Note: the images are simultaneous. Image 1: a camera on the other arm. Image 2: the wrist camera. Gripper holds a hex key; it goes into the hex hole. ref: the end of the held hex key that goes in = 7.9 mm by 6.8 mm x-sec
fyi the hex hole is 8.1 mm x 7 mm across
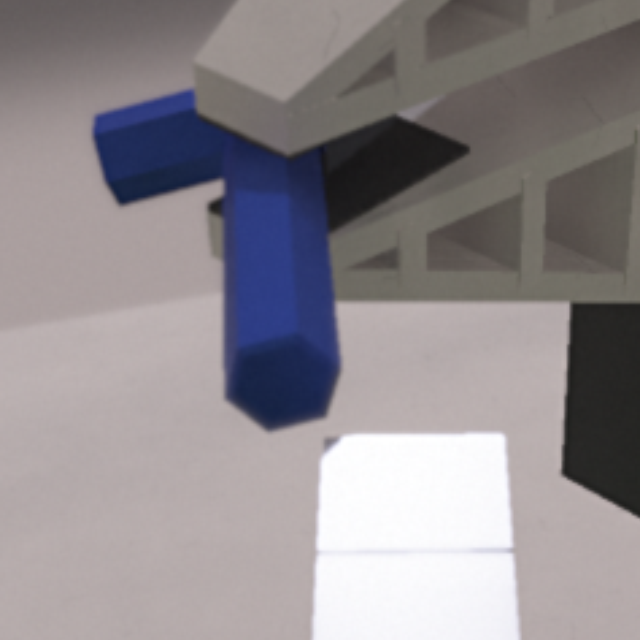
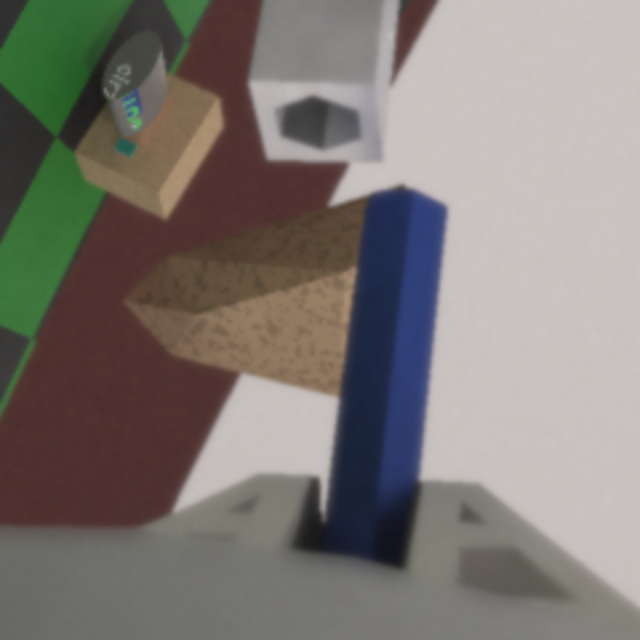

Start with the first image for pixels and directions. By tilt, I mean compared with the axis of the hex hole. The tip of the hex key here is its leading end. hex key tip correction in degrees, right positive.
-4.7
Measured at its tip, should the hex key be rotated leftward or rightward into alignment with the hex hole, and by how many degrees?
Leftward, 4.7°
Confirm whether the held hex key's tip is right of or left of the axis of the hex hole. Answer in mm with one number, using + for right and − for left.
-9
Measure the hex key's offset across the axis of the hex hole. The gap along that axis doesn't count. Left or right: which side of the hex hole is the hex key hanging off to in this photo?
left
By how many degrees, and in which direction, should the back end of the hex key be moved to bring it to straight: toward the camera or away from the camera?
3.5°, toward the camera
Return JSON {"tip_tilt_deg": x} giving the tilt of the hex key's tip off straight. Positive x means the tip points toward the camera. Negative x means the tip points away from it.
{"tip_tilt_deg": 3.5}
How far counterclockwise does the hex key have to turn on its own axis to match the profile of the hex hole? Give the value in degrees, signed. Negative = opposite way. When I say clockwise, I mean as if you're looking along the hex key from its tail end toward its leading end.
13.1
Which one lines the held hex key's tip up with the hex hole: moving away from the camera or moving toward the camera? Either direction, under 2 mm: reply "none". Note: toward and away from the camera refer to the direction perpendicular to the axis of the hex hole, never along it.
Away
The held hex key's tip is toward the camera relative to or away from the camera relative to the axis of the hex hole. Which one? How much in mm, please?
7 mm toward
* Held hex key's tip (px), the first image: [283, 387]
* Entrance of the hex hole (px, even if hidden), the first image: [414, 497]
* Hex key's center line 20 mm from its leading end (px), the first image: [274, 234]
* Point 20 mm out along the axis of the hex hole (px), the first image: [412, 319]
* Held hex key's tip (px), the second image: [406, 204]
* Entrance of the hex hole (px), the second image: [318, 123]
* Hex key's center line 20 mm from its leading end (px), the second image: [379, 425]
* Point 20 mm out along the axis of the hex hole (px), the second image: [292, 343]
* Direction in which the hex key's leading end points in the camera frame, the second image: [0.06, -0.87, 0.48]
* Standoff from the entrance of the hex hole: 3 mm
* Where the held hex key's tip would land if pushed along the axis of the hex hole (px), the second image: [408, 180]
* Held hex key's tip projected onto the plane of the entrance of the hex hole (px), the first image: [280, 412]
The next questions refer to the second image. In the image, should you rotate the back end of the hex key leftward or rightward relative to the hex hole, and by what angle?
Rightward, 2.6°
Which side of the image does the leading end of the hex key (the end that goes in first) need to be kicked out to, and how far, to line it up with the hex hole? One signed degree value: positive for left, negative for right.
2.6°
